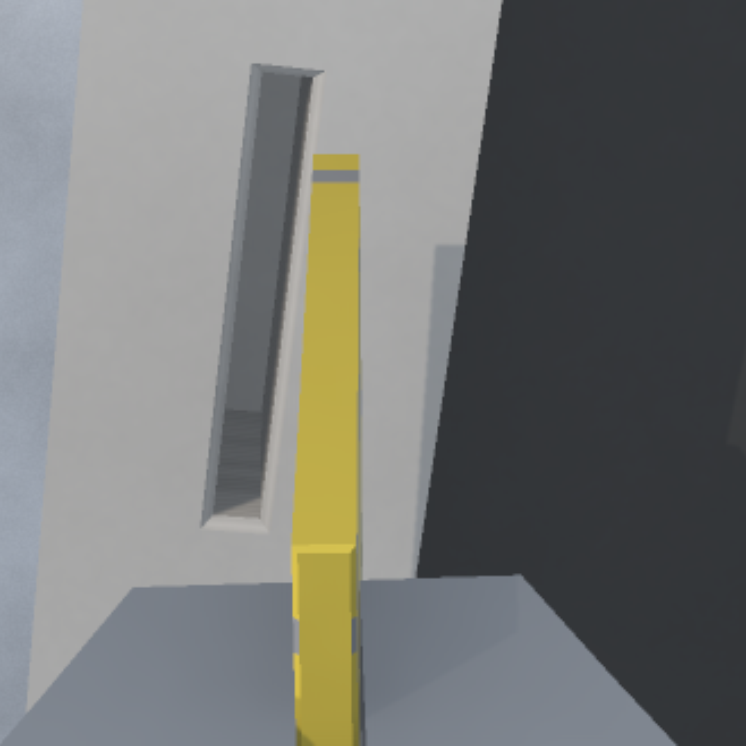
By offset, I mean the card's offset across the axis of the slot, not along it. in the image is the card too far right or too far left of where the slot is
too far right
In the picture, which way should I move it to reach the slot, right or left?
left
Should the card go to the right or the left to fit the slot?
It should go to the left.
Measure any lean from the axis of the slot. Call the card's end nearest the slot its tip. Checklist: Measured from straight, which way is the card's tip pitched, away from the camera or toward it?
The tip is pitched 3° toward the camera.
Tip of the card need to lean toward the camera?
No
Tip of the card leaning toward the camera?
Yes
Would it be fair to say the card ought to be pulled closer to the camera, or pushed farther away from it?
pulled
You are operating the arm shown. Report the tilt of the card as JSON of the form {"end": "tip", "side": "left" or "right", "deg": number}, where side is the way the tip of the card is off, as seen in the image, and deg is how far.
{"end": "tip", "side": "right", "deg": 2}
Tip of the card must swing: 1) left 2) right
1
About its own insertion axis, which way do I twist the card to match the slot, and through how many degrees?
Clockwise, through 7 degrees.
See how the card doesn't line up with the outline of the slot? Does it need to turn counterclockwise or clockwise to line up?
clockwise
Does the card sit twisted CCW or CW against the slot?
It sits twisted 7° CCW.
